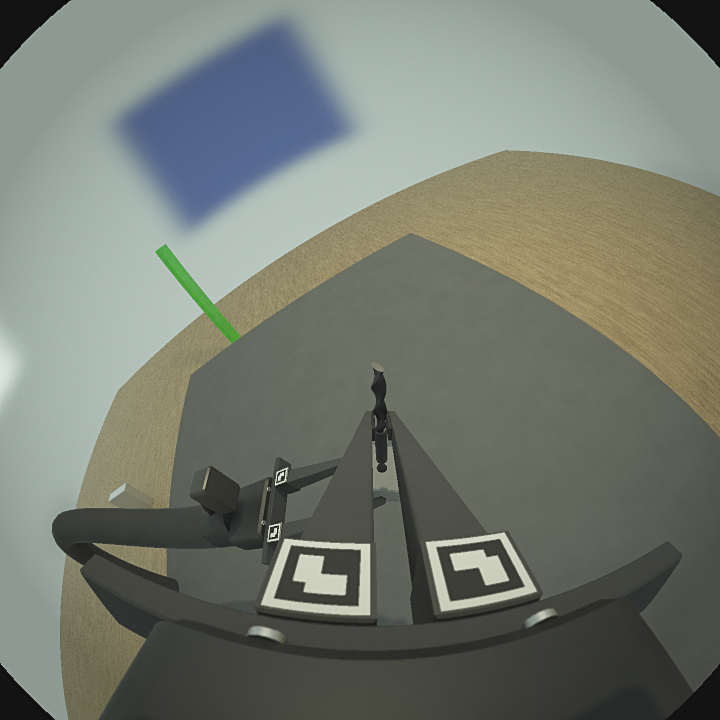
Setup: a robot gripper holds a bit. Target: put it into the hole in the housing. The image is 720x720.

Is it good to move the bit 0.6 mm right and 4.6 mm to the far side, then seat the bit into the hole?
No. Tilt the bit's back end 3.3° right, pivoting on its leading end. Then make that move, and guide it straight in.
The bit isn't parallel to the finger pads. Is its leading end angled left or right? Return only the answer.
Right
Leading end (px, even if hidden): [381, 459]
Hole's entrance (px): [381, 467]
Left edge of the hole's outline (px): [376, 467]
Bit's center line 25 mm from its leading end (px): [380, 438]
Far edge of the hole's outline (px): [382, 463]
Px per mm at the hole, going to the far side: 1.3
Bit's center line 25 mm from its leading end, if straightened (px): [383, 438]
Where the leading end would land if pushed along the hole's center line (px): [380, 474]
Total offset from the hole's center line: 4.7 mm
